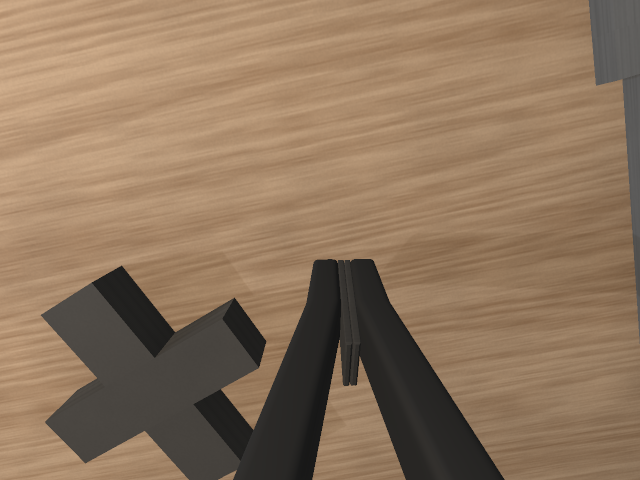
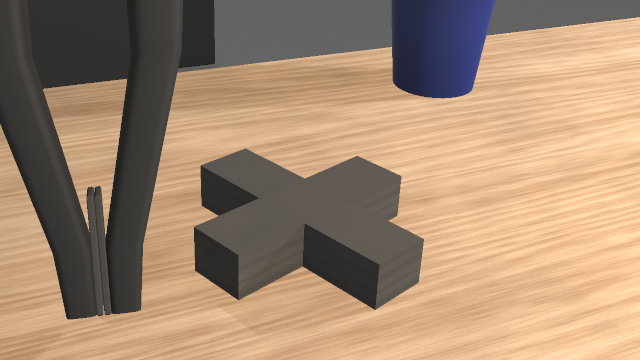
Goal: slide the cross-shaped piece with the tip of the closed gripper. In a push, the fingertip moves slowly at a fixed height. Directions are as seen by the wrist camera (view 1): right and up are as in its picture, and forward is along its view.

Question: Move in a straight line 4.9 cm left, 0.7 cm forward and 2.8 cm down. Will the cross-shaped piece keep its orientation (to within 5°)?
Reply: Yes.

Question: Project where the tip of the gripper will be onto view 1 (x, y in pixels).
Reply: [208, 355]

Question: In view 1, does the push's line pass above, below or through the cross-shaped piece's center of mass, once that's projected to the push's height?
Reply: Through it

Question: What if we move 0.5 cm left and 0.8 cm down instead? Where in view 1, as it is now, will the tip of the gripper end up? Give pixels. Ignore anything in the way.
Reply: [329, 303]

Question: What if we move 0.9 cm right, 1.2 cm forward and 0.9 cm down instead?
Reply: [363, 300]

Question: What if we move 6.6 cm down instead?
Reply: [343, 471]
